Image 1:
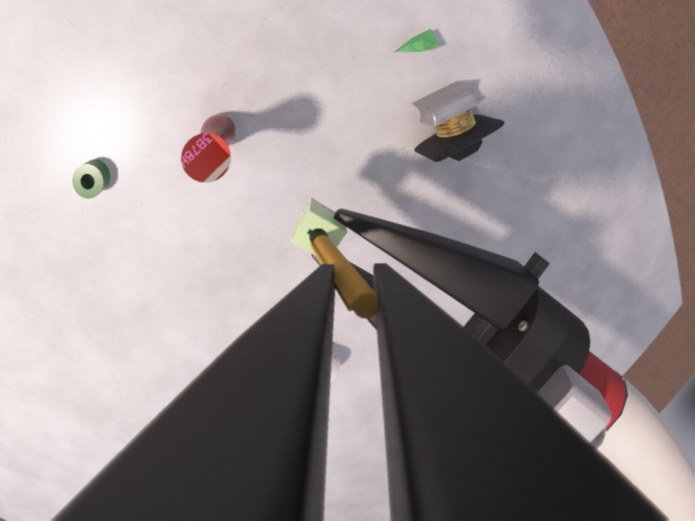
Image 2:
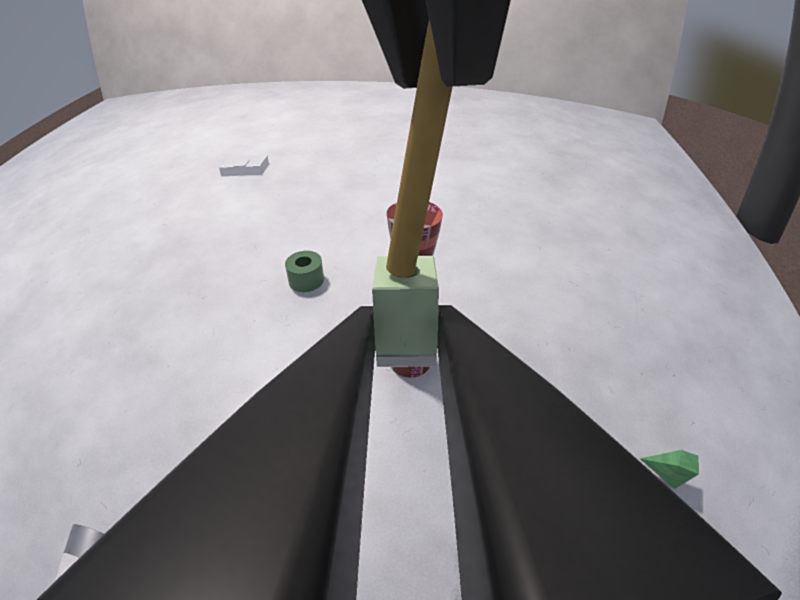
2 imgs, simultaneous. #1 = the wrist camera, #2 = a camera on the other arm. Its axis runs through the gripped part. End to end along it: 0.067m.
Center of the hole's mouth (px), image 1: (318, 237)
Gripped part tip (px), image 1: (322, 243)
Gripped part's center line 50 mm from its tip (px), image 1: (351, 283)
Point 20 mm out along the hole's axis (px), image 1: (318, 254)
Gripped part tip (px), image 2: (400, 269)
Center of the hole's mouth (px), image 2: (405, 270)
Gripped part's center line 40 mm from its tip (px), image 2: (431, 106)
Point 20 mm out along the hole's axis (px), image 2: (404, 193)
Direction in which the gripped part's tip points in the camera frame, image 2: [-0.16, 0.81, 0.57]
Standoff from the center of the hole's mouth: 1.4 mm
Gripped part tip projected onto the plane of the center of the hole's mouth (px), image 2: (400, 274)
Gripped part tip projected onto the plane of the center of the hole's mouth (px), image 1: (322, 242)

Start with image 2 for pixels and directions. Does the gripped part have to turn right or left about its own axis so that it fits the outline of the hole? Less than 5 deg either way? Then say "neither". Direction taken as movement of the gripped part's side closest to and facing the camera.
Left

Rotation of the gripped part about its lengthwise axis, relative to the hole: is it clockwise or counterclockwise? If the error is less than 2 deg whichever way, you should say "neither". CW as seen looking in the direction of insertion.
Counterclockwise

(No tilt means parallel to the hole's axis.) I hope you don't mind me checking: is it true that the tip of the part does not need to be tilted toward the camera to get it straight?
No

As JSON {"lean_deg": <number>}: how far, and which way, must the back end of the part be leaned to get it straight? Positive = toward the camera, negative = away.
{"lean_deg": -5}

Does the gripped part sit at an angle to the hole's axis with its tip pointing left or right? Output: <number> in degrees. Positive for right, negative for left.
-10

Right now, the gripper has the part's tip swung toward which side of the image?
Left

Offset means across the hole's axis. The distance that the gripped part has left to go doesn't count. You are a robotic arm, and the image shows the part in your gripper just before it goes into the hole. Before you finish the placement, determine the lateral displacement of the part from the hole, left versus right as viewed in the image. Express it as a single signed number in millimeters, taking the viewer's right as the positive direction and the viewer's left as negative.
-1.2 mm

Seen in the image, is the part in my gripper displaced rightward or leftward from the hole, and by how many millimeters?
Leftward, 1.2 mm

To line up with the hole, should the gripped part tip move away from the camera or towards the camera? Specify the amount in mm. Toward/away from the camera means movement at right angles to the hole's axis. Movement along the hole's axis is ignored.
Away, 2.4 mm
